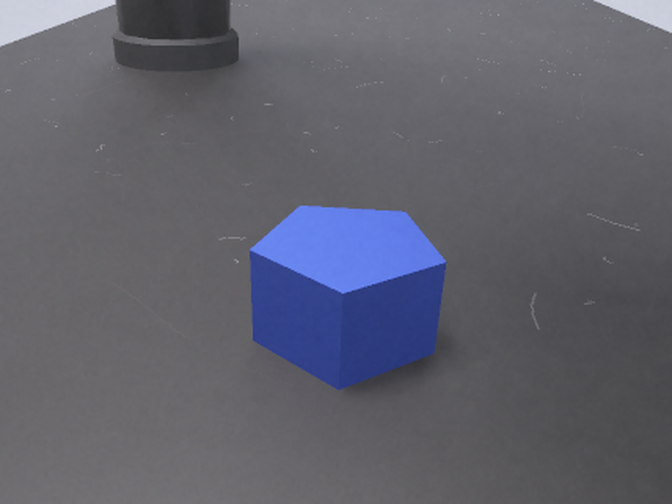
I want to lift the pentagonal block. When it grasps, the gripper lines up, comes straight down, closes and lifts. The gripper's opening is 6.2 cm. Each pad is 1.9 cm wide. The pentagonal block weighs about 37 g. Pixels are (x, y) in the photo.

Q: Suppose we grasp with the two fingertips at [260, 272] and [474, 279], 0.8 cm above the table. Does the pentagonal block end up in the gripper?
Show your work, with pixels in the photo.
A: Way in: clear.
The fingers overlap it by 1.9 cm from their tips.
Width at the pads: 3.6 cm
Once gripped, the pads press on it about 20° from head-on.
Weight: about 37 g
Center of mass: [346, 287], 1.6 cm horizontally from the middle of where it's gripped
The pads can hold that.
Answer: Yes.
